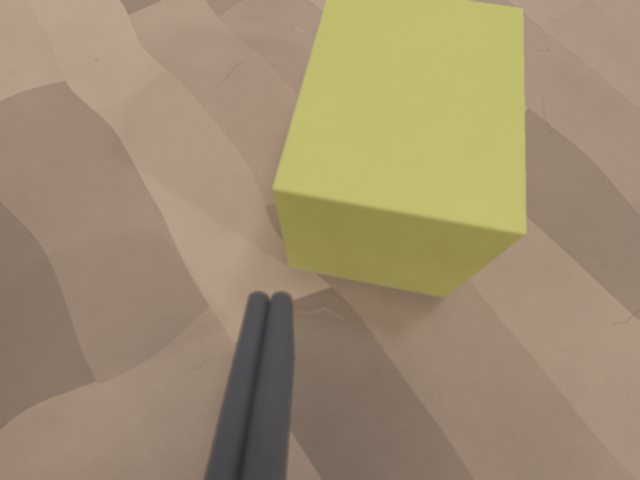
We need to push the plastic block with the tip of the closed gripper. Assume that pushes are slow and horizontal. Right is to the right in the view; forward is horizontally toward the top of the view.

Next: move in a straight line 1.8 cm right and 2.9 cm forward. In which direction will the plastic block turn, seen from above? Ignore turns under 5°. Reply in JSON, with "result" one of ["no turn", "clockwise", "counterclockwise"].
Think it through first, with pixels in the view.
The push goes from (272, 330) to (350, 213).
In the view, it goes mostly up.
The center of mass is at (393, 152).
The push's line passes through the center of mass.
Pushing up, through the center of mass, slides it with almost no turn.
Answer: {"result": "no turn"}

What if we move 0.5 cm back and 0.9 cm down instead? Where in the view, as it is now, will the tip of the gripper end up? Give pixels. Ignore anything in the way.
(275, 356)
